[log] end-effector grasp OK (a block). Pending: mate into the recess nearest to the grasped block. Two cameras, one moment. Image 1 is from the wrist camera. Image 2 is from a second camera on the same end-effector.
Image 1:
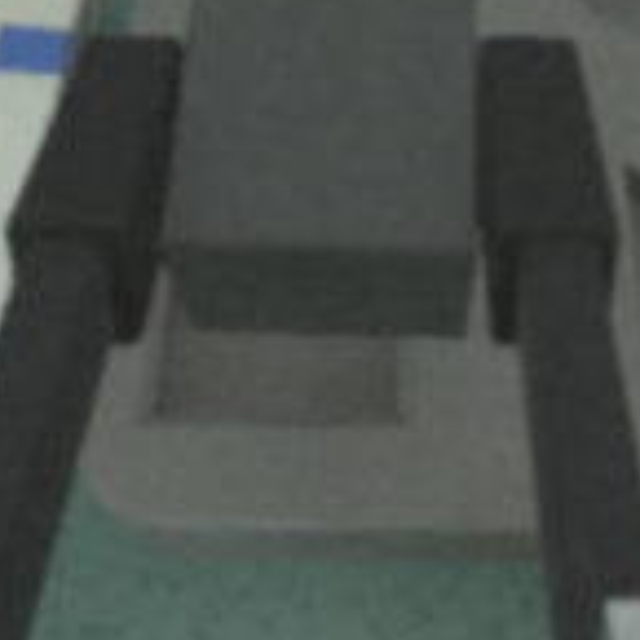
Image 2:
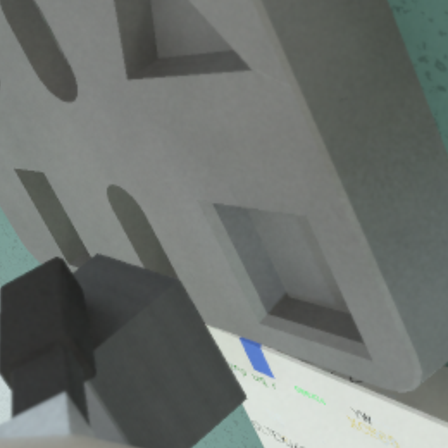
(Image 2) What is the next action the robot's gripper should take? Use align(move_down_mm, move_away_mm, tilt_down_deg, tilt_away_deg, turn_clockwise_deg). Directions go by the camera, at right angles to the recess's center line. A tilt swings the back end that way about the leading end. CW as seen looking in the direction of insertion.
align(5.2, 2.6, -2, -1, -2)

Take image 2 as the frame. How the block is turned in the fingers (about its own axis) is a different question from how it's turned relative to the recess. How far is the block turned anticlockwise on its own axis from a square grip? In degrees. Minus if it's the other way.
-2

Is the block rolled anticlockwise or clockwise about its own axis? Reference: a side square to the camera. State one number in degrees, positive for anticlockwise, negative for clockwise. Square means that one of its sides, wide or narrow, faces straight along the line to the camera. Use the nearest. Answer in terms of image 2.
-32
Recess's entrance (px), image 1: [283, 295]
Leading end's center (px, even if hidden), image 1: [336, 211]
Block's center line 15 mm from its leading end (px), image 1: [329, 140]
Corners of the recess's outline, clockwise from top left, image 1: [177, 187], [399, 192], [398, 413], [154, 409]
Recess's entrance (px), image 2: [279, 275]
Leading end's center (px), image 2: [170, 321]
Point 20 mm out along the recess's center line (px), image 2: [193, 343]
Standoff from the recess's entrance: 21.6 mm
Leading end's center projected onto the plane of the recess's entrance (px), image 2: [264, 248]
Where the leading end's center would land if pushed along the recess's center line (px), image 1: [335, 292]
